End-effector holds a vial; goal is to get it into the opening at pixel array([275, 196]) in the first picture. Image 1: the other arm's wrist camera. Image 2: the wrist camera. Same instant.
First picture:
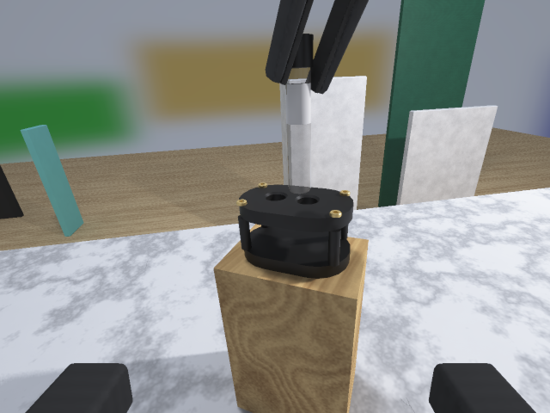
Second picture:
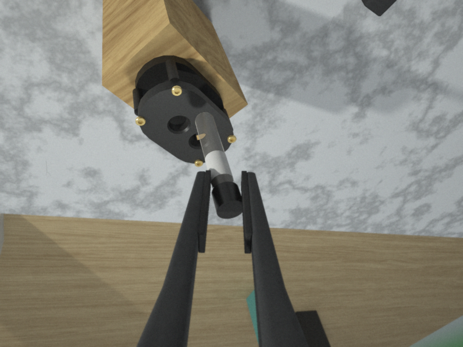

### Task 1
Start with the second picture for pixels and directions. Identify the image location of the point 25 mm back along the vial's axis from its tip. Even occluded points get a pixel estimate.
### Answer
(215,156)
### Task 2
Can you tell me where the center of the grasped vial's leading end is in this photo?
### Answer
(204,119)
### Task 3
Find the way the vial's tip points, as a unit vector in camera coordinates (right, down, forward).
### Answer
[-0.22, -0.71, 0.66]
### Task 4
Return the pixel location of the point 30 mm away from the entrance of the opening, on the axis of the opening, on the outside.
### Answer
(210,183)
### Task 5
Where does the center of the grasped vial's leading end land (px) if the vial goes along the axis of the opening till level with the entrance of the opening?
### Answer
(200,106)
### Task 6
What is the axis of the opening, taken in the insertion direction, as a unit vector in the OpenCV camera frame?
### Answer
[-0.22, -0.71, 0.66]
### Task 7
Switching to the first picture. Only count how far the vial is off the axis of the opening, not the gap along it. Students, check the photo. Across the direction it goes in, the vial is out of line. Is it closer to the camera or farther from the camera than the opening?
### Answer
Closer
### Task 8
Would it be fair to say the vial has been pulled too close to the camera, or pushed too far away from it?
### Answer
pulled
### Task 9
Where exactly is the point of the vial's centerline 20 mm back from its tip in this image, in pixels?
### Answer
(298,140)
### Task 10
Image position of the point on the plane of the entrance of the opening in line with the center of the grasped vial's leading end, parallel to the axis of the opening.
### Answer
(299,212)
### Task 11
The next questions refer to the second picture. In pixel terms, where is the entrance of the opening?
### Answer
(199,141)
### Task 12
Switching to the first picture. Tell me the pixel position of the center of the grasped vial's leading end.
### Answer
(299,190)
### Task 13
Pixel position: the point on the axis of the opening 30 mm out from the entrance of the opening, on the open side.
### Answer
(272,132)
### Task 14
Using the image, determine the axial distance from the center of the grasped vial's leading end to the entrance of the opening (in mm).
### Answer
10.2
